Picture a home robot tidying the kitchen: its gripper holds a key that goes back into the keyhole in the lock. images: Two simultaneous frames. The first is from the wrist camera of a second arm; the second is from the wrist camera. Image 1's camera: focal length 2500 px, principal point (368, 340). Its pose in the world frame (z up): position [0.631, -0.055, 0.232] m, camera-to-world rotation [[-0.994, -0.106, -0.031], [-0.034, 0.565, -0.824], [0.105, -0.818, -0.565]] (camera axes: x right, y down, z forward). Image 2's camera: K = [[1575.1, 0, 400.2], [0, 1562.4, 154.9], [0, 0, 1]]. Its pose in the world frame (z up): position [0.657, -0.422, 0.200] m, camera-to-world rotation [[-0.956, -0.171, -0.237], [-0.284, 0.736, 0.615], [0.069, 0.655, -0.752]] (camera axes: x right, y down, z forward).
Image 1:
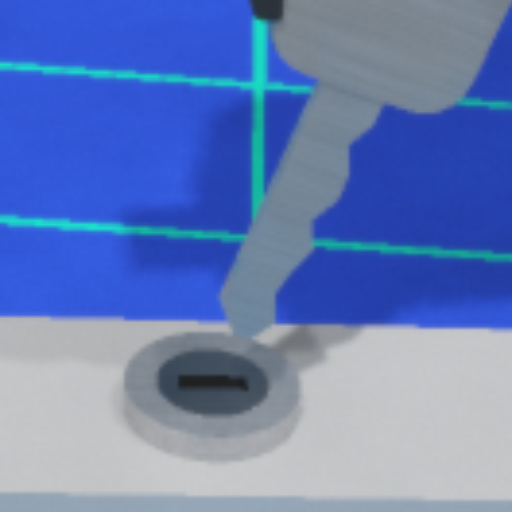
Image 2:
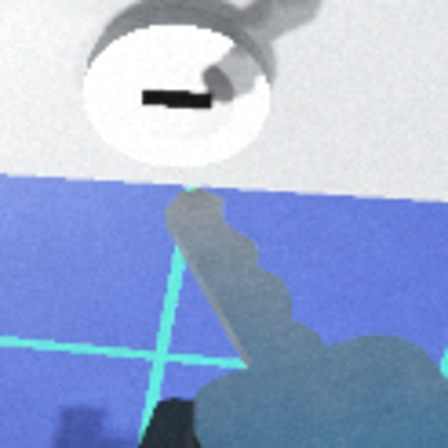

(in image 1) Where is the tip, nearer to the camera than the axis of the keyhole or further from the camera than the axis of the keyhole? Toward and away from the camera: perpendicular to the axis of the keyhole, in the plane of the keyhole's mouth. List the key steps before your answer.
Image 1: tip at (240, 332), keyhole at (212, 382)
Image 2: tip at (189, 197), keyhole at (177, 99)
Let g be the gap along the axis, d the offset away from image 1's camera, and s the offset to the right in image 1
s ≈ 2.8 mm
In image 1 it looks 6.2 mm out along the axis: 0.81 g + 0.58 d = 6.2
In image 2 it looks 11.4 mm out along the axis: 0.63 g - 0.77 d + 0.09 s = 11.4
Solving: g = 11.4 mm, d = -5.2 mm
=> nearer
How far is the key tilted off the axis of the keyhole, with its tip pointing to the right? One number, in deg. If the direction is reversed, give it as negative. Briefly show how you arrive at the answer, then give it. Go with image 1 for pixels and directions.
Tip at (240, 332)
30 mm back along its center line: (343, 108)
If it were straight, that would be at (260, 110)
The difference has a component of 83.4 px to the right
At about 8.86 px/mm, that's 83.4 / 8.86 = 9.4 mm
Its back end leans asin(9.4 / 30) = 18° that way, so its tip points to the left
=> -18
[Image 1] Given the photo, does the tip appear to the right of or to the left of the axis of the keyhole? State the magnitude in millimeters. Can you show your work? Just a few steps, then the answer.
Tip at (240, 332), keyhole at (212, 382)
Gap along the axis ≈ 11.4 mm
Pushed straight in, it lands at (233, 410)
Its miss has a component of 22.7 px to the right
Scale that way ≈ 8.23 px/mm
Offset = 22.7 / 8.23 = 2.8 mm
=> right, 2.8 mm
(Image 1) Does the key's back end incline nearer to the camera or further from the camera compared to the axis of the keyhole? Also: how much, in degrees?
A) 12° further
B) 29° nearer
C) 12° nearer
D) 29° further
A
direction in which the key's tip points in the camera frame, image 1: [-0.41, 0.85, 0.34]
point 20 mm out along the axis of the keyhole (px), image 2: (170, 212)
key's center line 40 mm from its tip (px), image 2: (320, 412)
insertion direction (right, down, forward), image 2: [-0.07, -0.66, 0.75]
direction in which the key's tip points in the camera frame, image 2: [-0.42, -0.50, 0.76]
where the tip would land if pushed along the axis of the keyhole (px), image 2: (192, 135)
